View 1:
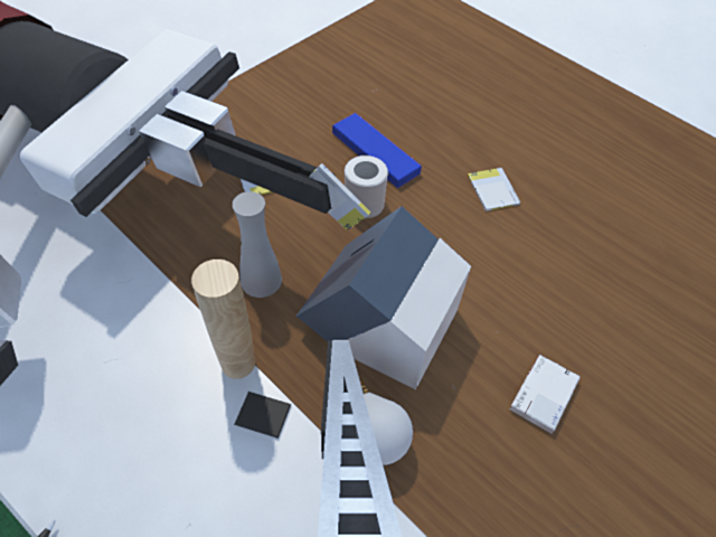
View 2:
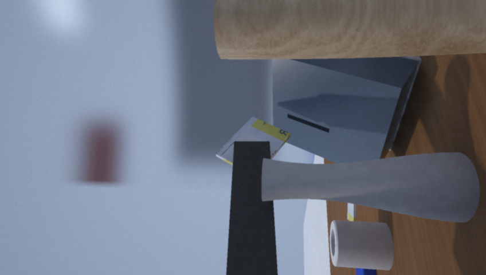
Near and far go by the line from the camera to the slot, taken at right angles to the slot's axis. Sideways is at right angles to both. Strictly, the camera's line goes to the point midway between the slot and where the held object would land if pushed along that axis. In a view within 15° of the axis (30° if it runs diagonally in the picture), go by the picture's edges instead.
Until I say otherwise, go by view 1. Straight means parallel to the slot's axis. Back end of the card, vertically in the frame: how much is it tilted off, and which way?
3°, up

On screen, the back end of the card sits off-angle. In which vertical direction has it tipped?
Up

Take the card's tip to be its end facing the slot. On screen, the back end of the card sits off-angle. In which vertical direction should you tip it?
Down

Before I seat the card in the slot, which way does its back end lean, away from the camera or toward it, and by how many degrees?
Away from the camera, by 2 degrees.

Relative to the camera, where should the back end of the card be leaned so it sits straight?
Toward the camera

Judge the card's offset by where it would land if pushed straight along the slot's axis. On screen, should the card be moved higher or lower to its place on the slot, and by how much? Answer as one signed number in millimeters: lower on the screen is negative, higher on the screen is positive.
-8.9 mm

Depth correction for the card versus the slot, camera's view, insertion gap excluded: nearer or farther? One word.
farther

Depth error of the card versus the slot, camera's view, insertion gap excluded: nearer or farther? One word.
nearer

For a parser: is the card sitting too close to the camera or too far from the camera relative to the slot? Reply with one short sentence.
It is too close to the camera.
